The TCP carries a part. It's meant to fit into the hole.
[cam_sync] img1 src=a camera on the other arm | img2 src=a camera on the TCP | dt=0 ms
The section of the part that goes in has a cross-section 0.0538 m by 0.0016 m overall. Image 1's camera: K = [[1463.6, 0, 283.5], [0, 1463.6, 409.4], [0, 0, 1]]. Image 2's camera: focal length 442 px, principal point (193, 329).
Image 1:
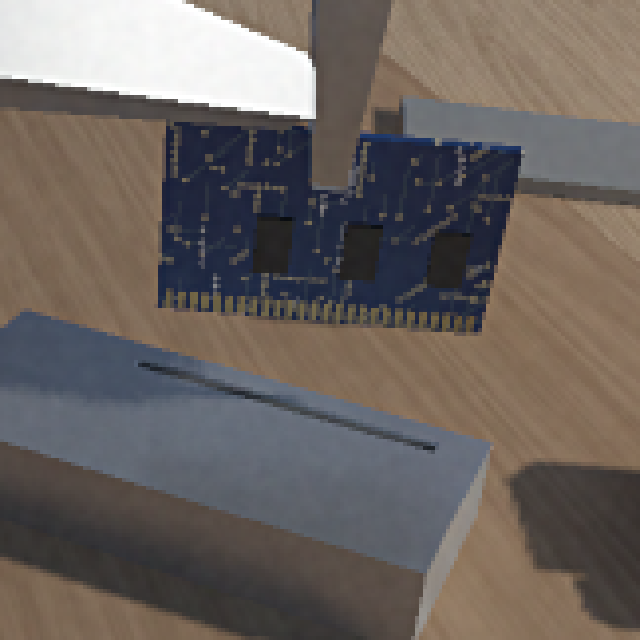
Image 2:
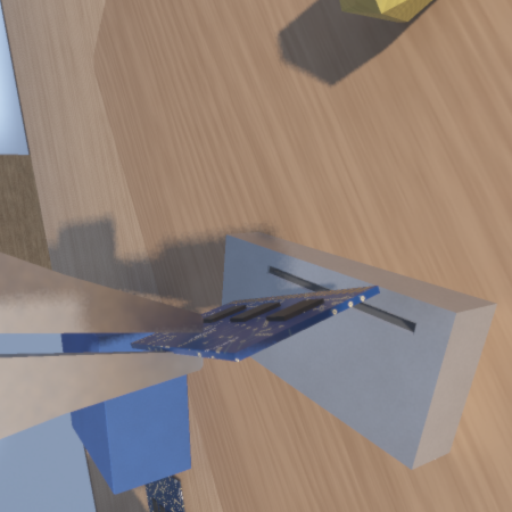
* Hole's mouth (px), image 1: (282, 403)
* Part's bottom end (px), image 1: (319, 319)
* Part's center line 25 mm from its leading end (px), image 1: (337, 194)
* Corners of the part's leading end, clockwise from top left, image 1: (161, 303), (474, 329), (475, 335), (161, 309)
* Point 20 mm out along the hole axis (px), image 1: (295, 299)
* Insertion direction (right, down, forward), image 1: [-0.11, 0.85, 0.51]
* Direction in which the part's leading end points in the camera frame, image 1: [-0.09, 0.73, 0.68]
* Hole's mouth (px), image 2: (328, 293)
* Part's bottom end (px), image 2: (292, 297)
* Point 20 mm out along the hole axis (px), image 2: (270, 303)
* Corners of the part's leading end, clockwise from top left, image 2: (236, 300), (375, 285), (377, 292), (237, 305)
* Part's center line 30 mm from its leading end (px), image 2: (193, 340)
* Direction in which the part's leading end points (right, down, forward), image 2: [0.84, -0.35, 0.42]
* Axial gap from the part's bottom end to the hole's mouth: 16.4 mm
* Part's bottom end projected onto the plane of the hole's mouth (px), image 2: (339, 289)
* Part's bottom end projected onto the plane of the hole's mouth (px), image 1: (307, 403)
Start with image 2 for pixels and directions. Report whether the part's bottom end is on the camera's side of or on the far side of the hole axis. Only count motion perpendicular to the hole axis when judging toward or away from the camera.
Camera's side
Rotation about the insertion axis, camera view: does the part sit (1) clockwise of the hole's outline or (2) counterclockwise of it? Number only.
2
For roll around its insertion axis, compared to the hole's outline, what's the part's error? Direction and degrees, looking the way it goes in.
Counterclockwise 21°
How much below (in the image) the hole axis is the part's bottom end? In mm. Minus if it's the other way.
-0.6
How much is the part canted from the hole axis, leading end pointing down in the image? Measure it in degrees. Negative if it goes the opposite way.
-12
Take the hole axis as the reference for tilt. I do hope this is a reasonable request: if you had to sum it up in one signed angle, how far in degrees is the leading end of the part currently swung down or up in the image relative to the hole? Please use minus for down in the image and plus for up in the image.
+12°
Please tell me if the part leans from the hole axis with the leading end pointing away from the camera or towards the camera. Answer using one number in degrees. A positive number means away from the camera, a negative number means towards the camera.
-1
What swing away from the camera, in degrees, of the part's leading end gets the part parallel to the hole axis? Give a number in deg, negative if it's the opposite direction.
1
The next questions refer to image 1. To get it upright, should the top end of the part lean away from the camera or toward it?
away
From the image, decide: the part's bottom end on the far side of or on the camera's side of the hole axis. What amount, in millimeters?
Far side, 1.1 mm
